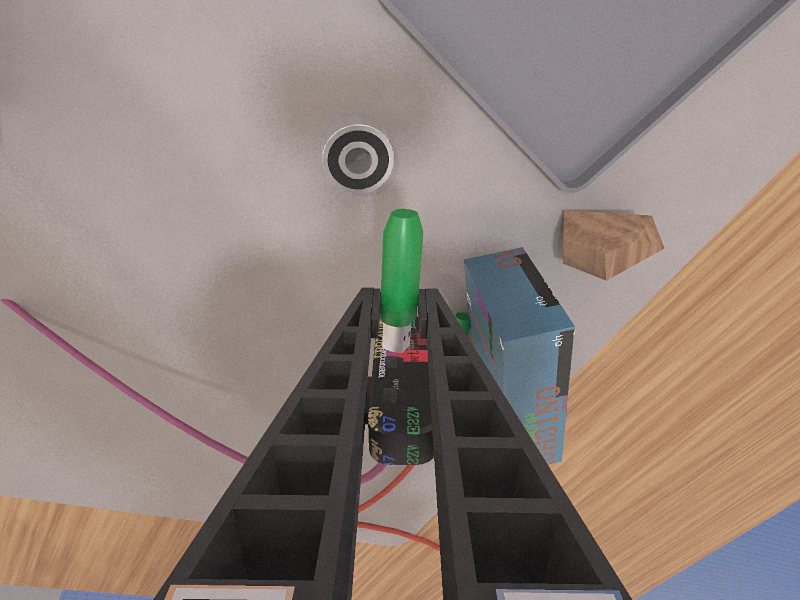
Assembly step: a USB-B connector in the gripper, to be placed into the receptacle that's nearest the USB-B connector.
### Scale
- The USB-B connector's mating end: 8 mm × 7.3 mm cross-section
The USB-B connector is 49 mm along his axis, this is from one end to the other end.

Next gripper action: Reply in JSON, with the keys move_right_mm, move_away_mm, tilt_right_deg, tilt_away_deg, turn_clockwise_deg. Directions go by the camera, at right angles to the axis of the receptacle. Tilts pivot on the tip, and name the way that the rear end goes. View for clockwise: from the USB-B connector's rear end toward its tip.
{"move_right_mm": -1.3, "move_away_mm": 0.0, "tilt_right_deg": -3, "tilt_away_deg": 1, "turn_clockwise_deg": -29}
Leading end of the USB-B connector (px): (396, 346)
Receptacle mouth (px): (393, 395)
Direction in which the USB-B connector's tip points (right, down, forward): [-0.05, 0.88, 0.48]
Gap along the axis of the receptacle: 22.0 mm
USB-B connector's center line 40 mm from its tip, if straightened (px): (397, 241)
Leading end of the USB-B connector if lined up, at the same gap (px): (393, 346)
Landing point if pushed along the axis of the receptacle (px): (396, 395)
